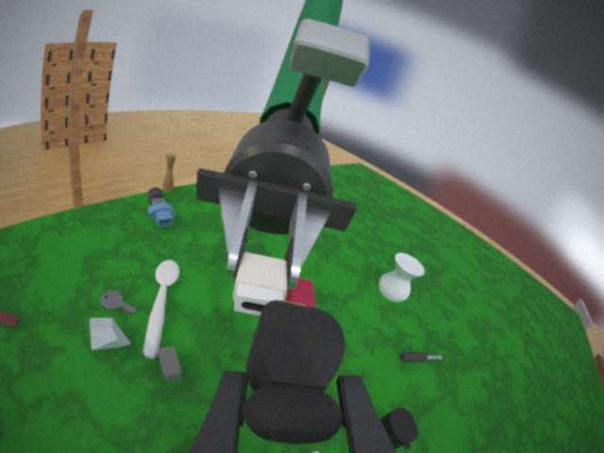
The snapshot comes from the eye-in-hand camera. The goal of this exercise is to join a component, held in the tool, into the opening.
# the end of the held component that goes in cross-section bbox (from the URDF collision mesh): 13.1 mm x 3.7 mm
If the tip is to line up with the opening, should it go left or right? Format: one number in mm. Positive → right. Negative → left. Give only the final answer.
-13.7

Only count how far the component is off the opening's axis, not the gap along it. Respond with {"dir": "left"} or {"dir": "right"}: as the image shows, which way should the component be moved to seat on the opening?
{"dir": "left"}

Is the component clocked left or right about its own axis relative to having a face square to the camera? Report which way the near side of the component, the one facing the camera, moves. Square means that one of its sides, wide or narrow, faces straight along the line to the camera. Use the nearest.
Right

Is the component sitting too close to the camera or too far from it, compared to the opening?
Too close

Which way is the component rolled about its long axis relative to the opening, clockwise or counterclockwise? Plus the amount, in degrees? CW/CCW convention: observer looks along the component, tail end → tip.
Clockwise, 3 degrees

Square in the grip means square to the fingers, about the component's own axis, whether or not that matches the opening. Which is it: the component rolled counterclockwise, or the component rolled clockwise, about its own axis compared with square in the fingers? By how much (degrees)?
Clockwise, 11 degrees
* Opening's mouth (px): [257, 307]
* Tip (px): [291, 305]
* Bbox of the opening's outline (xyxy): [241, 301, 274, 313]
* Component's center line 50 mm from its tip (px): [294, 426]
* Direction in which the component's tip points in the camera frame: [-0.04, -0.45, 0.89]
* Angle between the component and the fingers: 0 degrees
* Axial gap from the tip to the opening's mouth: 3.2 mm
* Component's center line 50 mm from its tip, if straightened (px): [294, 426]
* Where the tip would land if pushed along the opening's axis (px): [291, 300]
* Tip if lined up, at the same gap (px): [256, 312]
